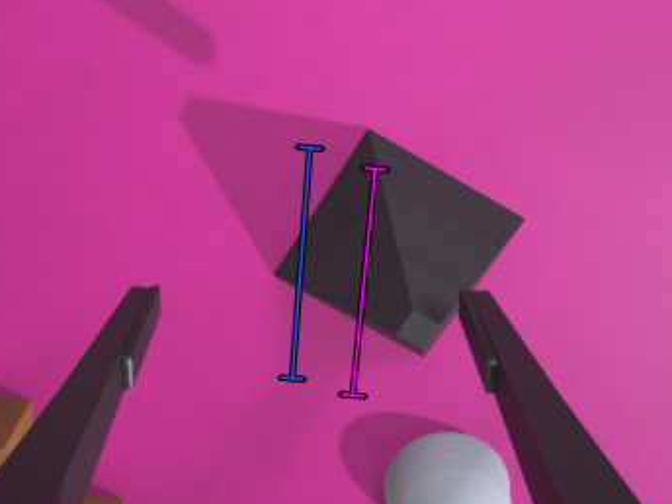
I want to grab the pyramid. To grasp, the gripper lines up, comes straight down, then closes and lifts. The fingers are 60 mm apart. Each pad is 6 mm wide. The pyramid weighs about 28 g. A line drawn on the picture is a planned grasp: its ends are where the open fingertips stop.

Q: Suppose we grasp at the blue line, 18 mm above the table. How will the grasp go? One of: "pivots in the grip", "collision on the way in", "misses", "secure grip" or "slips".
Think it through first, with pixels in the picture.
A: Open fingertips: [292, 378] and [309, 147]
Way in: clear.
Between the pads: nothing. They close 4 mm to the side of it.
Answer: misses
